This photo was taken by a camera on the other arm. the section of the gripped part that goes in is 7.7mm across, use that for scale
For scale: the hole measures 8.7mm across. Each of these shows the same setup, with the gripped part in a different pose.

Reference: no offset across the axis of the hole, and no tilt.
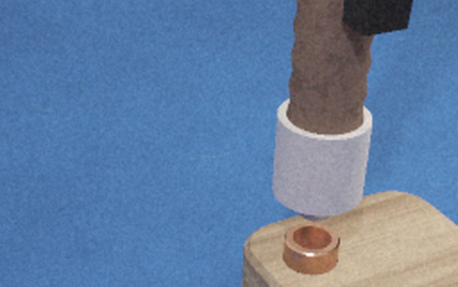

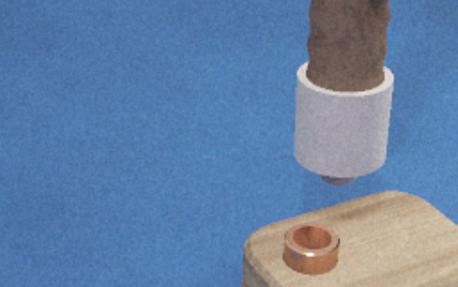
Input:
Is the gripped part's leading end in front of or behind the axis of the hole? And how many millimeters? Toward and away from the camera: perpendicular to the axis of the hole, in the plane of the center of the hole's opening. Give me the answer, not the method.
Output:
Behind, 2.7 mm
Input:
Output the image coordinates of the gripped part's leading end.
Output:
(337, 176)
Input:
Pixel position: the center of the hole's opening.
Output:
(312, 237)

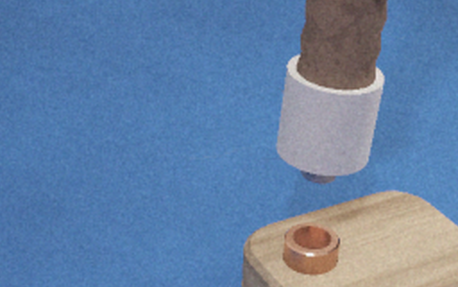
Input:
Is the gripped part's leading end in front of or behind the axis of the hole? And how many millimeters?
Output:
In front, 0.1 mm
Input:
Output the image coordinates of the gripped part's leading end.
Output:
(318, 174)
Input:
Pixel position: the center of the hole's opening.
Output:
(312, 237)

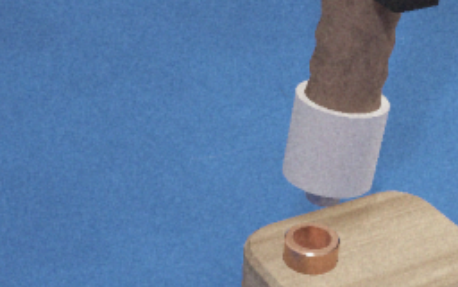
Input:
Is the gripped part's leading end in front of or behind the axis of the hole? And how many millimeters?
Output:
Behind, 0.7 mm
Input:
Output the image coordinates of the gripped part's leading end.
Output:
(322, 198)
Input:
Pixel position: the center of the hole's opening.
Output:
(312, 237)

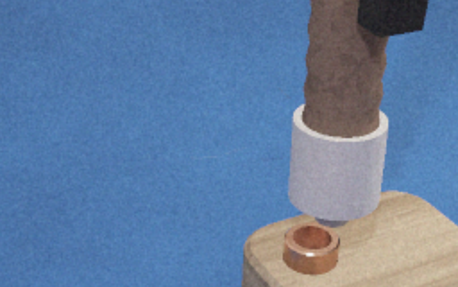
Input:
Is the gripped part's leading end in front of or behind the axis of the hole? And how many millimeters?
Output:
In front, 1.9 mm
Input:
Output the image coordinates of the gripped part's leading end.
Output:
(331, 218)
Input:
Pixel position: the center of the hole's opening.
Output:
(312, 237)

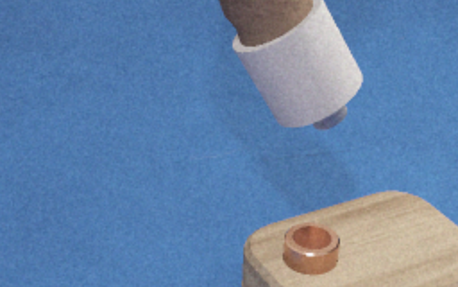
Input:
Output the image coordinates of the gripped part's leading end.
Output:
(331, 118)
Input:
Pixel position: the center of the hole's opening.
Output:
(312, 237)

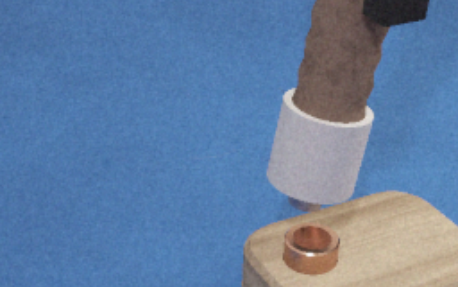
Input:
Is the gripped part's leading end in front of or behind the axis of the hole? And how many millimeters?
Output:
Behind, 3.9 mm
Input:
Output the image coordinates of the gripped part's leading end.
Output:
(304, 203)
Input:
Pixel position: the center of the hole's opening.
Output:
(312, 237)

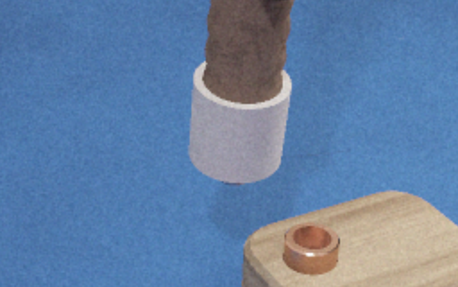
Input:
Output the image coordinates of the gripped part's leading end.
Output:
(232, 174)
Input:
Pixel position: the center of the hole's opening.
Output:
(312, 237)
